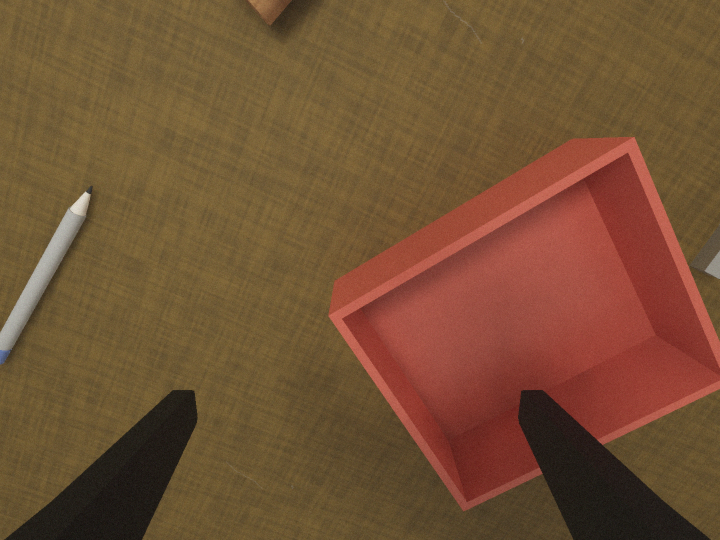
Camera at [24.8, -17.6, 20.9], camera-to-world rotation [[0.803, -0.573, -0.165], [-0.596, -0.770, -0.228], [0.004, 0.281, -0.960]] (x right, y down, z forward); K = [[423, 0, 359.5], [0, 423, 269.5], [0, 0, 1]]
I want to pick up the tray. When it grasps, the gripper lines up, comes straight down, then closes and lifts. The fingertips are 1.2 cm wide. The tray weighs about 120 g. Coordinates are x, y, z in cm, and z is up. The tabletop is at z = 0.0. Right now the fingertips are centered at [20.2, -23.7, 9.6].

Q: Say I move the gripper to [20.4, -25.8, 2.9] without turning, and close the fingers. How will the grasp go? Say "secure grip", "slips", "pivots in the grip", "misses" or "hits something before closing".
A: secure grip

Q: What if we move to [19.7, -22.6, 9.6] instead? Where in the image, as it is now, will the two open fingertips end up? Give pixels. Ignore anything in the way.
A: [158, 389] and [485, 389]

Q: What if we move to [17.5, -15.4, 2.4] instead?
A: [80, 207] and [307, 207]

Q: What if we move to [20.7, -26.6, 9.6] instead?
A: [270, 459] and [579, 459]

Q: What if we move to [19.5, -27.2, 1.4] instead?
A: [291, 365] and [484, 365]

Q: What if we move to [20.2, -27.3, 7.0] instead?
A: [285, 429] and [542, 429]

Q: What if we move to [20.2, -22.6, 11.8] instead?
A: [134, 426] and [530, 426]

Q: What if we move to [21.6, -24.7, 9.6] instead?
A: [252, 403] and [575, 402]
